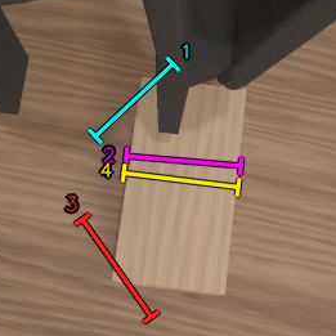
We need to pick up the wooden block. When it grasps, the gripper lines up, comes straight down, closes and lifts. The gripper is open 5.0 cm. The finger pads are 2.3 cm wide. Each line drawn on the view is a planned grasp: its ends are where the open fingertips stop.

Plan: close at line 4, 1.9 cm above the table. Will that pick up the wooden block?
Yes
